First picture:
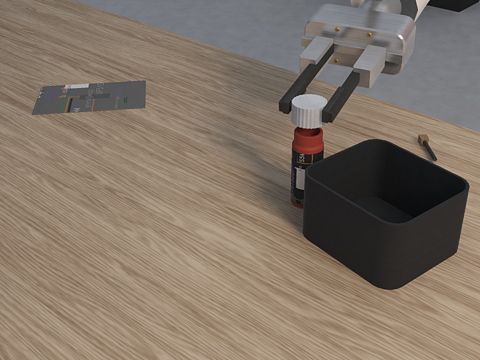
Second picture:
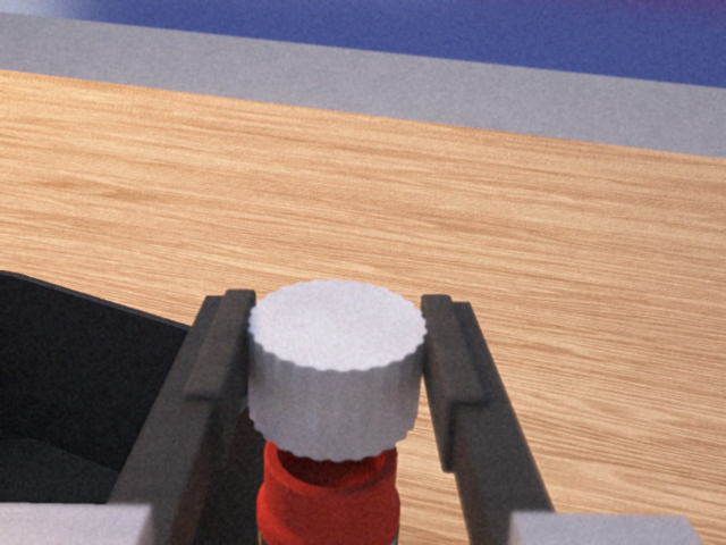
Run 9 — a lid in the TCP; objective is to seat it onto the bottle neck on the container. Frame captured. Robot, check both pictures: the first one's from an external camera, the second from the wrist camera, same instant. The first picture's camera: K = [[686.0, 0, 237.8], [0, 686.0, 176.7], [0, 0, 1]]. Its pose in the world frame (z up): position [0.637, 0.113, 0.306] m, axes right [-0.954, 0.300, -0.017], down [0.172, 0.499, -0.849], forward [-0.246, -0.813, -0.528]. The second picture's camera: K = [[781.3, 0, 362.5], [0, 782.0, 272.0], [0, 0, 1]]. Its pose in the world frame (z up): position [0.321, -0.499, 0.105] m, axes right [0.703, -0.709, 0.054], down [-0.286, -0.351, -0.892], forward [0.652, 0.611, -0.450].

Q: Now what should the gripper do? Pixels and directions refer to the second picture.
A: It's lined up and straight, so slide it straight on.
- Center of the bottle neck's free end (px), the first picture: (308, 130)
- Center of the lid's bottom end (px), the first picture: (308, 120)
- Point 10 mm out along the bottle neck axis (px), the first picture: (308, 121)
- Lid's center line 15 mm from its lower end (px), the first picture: (309, 105)
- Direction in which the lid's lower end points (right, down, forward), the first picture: [0.02, 0.85, 0.53]
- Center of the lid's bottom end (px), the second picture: (333, 405)
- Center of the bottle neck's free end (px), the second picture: (331, 449)
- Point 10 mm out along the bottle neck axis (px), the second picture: (333, 409)
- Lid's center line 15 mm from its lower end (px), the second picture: (336, 339)
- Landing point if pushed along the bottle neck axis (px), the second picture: (331, 449)
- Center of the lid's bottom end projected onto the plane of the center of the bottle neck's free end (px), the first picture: (308, 130)
